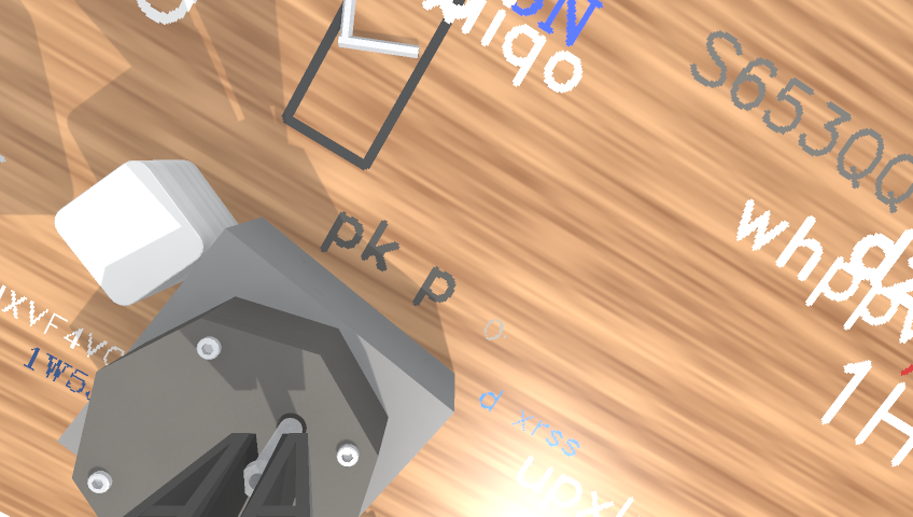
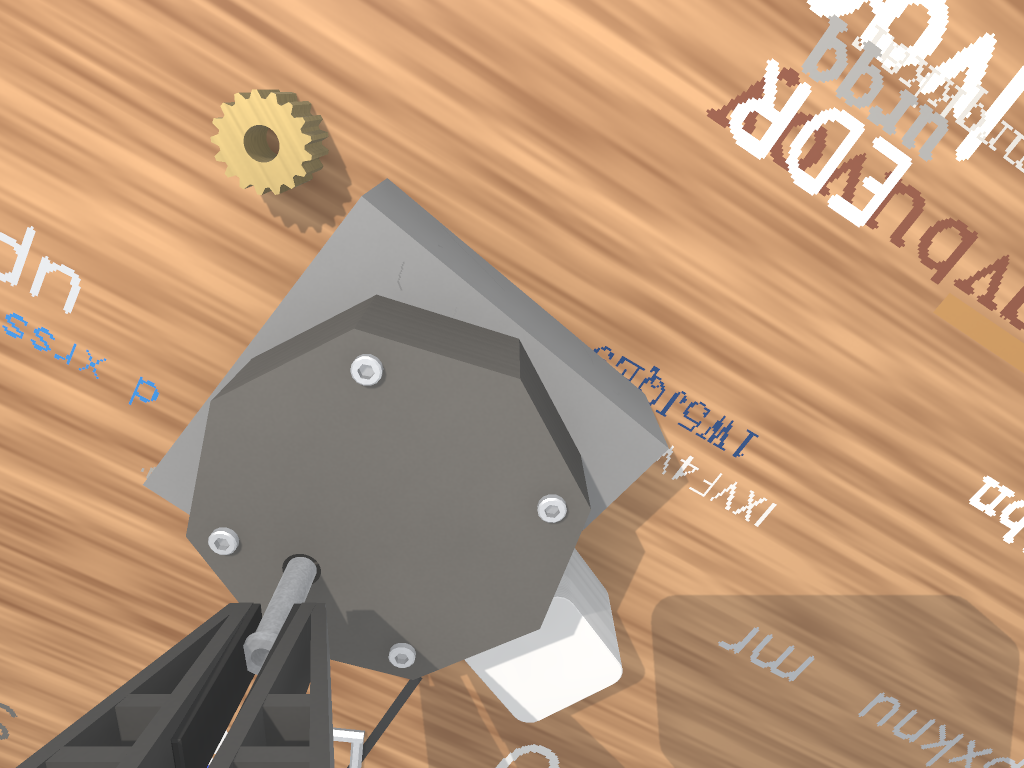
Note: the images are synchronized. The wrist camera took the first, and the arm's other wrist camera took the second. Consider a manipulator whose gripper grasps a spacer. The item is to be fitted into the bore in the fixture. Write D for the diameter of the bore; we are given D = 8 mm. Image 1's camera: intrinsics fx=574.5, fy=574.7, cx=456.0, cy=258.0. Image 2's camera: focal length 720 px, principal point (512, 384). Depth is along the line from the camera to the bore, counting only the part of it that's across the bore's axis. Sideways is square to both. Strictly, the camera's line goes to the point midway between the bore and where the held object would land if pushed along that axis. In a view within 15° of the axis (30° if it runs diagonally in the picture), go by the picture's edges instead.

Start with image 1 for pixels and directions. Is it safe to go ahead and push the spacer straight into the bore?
Yes. It's lined up and straight, so slide it straight in.
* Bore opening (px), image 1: (291, 427)
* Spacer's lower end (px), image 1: (290, 428)
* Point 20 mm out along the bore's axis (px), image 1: (266, 467)
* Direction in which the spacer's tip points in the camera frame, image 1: [0.00, -0.17, 0.99]
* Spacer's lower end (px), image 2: (301, 569)
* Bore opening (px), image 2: (301, 569)
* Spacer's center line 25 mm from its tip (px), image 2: (263, 657)
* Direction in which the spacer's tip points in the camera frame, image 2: [0.00, -0.38, 0.93]
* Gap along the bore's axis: 0 mm
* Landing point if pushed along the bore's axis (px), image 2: (302, 568)
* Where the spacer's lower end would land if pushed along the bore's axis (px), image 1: (290, 428)
